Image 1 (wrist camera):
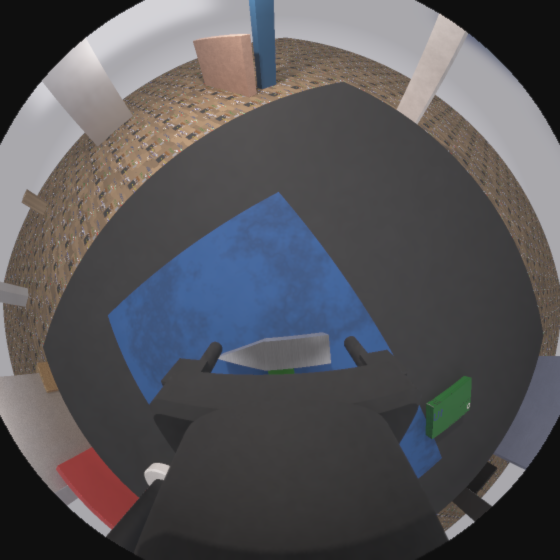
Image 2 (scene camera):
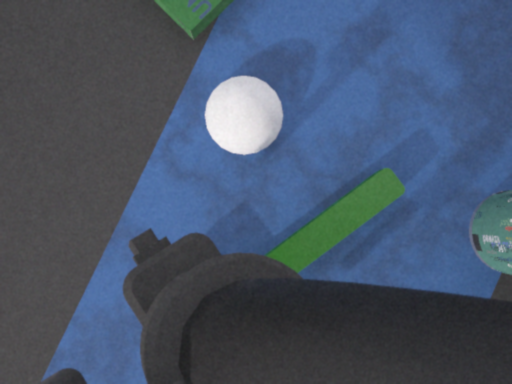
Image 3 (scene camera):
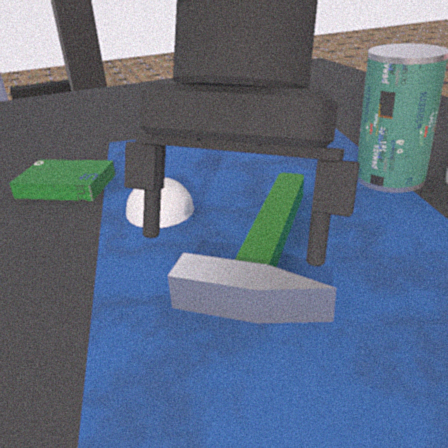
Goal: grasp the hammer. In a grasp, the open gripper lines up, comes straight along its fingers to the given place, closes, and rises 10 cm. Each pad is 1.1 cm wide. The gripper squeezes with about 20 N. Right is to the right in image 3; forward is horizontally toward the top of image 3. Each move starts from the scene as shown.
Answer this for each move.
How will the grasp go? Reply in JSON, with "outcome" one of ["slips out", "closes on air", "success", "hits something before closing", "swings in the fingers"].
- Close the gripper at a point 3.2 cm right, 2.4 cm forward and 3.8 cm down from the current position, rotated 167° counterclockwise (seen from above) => {"outcome": "success"}
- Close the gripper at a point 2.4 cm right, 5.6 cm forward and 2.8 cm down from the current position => {"outcome": "closes on air"}
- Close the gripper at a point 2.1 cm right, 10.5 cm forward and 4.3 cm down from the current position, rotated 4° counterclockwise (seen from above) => {"outcome": "swings in the fingers"}
